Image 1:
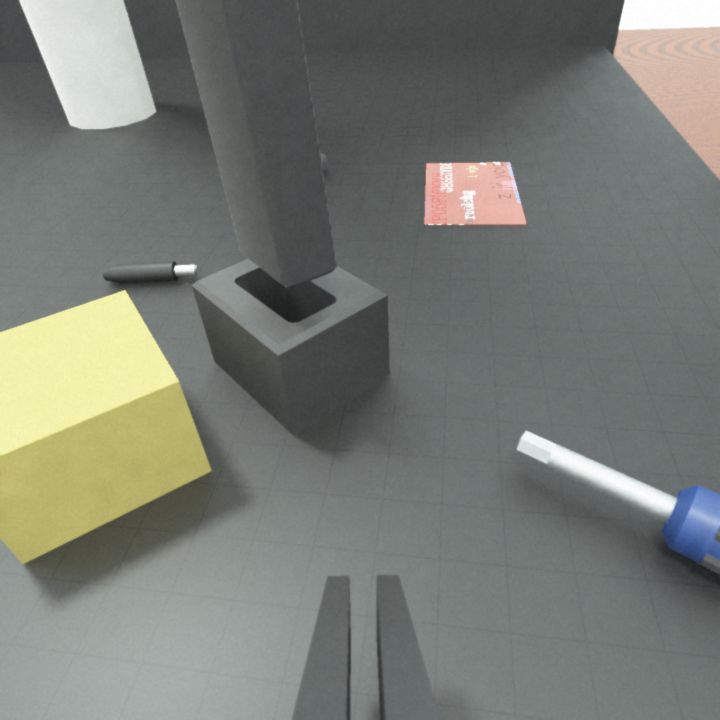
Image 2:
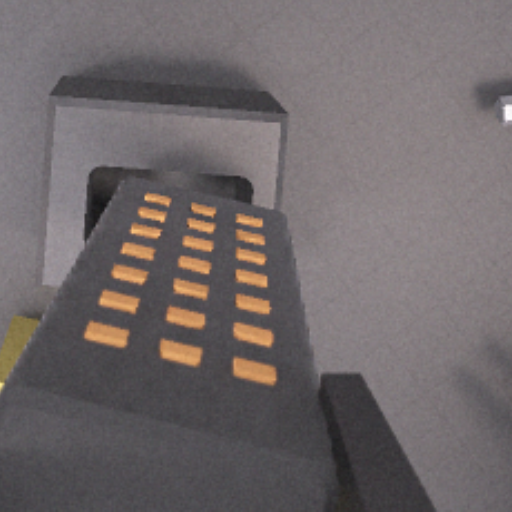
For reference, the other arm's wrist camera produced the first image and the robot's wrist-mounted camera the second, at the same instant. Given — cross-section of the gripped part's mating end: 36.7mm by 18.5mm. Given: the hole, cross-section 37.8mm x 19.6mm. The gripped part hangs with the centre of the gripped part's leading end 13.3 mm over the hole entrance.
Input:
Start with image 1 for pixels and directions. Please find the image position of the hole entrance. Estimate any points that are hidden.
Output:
(283, 289)

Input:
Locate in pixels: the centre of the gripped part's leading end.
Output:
(287, 262)

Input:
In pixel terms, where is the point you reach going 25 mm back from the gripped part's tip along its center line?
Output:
(271, 184)

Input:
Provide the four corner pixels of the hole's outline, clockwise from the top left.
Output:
(230, 280), (276, 259), (340, 300), (292, 325)

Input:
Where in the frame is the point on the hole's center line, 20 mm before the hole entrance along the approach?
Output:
(274, 237)

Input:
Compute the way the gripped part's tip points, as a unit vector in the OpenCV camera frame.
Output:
[0.11, 0.81, 0.58]

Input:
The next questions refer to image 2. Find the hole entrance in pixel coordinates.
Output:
(168, 213)

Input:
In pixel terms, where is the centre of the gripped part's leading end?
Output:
(197, 234)

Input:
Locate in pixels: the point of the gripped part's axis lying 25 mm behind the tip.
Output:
(191, 269)

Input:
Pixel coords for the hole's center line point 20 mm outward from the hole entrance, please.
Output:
(170, 239)

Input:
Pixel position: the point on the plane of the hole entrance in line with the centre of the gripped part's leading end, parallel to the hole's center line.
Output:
(193, 217)

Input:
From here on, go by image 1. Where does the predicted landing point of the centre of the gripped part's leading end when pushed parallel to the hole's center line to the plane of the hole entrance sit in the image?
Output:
(292, 296)

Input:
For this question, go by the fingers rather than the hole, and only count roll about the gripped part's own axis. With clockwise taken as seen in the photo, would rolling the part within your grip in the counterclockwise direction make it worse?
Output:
No

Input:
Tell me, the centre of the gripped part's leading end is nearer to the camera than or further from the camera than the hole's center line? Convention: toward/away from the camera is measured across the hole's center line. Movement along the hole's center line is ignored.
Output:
Nearer

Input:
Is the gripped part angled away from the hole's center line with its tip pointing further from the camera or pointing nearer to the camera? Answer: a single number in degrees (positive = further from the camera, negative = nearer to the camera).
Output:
-6

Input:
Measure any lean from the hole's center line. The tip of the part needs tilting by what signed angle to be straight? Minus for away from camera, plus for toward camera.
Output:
-6°

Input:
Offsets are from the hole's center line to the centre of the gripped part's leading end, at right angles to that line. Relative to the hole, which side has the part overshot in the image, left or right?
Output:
Right

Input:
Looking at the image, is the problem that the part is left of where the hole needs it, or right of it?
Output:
It's right of it.

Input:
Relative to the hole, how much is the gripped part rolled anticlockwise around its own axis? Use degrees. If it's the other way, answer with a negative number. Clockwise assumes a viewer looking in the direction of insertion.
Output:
-8

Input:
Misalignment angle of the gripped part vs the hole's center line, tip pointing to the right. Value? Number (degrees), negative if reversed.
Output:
2

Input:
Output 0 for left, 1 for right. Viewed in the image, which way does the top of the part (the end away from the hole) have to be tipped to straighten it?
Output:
1
